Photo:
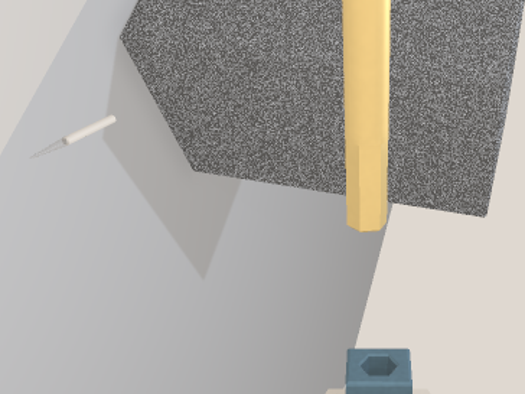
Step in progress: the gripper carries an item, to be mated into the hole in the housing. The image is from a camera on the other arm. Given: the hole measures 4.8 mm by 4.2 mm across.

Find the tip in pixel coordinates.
(366, 225)
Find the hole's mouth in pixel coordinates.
(378, 364)
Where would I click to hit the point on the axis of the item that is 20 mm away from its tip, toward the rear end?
(366, 38)
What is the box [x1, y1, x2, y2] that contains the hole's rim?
[361, 354, 396, 374]
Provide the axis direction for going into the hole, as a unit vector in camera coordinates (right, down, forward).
[0.00, 0.84, 0.53]
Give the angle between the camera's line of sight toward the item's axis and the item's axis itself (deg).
65°
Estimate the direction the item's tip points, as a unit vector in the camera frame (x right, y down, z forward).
[0.00, 0.85, 0.53]
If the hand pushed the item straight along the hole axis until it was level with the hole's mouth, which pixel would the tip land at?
(367, 362)
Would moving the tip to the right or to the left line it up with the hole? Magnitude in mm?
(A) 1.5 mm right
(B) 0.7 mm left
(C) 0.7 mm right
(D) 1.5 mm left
A
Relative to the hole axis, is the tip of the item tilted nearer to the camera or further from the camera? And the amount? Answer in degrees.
0°
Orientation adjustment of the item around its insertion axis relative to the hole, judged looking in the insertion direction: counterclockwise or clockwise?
clockwise
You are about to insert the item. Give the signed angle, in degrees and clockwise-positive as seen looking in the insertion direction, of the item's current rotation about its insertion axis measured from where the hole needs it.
-11°
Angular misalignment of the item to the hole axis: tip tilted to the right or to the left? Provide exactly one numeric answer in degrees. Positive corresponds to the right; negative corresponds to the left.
0
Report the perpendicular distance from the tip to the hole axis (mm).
1.5 mm
